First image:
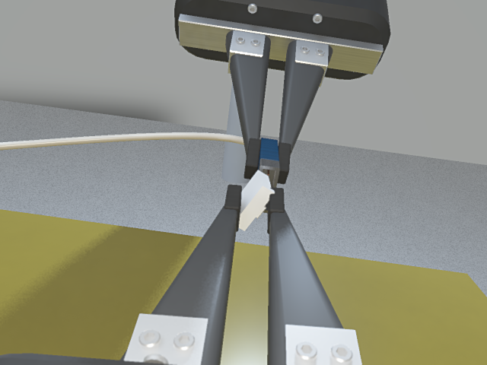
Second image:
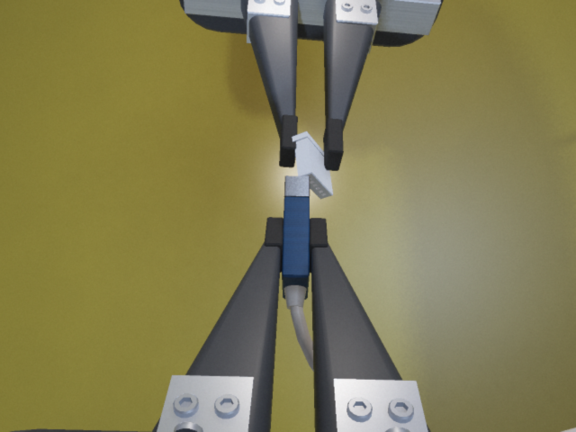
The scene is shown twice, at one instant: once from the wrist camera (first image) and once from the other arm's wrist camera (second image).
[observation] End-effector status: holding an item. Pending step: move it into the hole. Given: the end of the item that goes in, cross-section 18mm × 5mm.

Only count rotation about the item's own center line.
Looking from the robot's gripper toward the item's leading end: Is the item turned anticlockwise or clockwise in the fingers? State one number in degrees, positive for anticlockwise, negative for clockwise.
-32
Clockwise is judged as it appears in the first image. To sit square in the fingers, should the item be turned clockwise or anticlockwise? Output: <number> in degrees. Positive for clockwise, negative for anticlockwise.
-32
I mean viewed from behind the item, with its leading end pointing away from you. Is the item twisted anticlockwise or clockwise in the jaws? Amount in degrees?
32° clockwise
